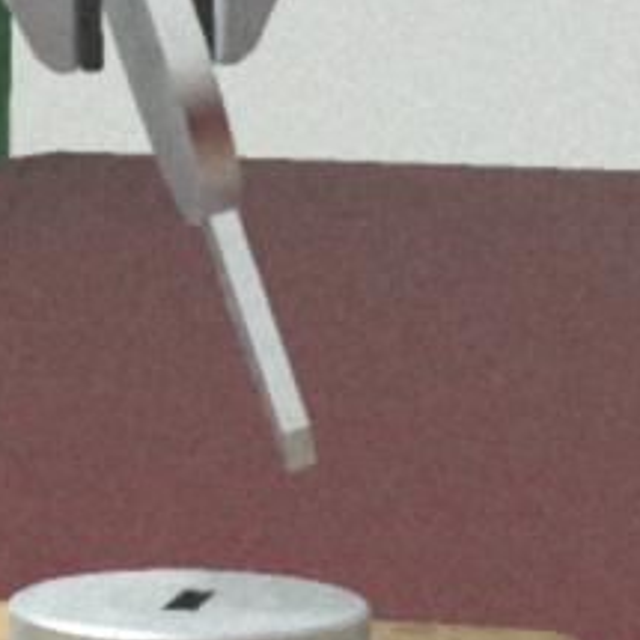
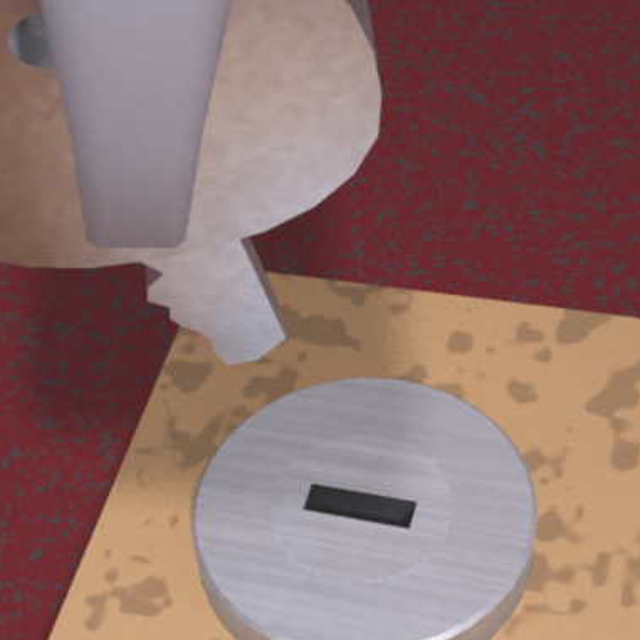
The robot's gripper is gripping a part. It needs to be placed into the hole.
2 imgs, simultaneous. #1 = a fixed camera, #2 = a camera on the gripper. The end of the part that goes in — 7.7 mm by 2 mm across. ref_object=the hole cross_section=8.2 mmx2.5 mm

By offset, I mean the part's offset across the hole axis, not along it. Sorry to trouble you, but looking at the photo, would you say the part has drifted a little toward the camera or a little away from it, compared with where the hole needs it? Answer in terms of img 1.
away
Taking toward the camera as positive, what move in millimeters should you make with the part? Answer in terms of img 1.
9 mm
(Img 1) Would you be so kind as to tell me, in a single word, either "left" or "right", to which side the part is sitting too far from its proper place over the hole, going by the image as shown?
right
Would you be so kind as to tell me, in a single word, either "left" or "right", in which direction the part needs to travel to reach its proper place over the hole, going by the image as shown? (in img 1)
left
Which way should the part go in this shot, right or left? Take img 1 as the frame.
It should go left.
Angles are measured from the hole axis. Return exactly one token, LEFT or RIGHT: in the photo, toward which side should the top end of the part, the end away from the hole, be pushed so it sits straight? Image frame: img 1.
RIGHT
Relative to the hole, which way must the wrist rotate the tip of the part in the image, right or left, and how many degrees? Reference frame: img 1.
Left, 20 degrees
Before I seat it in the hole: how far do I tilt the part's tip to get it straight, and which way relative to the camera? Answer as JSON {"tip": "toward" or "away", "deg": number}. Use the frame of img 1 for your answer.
{"tip": "away", "deg": 4}
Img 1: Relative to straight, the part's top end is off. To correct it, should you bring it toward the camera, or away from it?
toward
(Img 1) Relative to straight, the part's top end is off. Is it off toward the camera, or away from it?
away
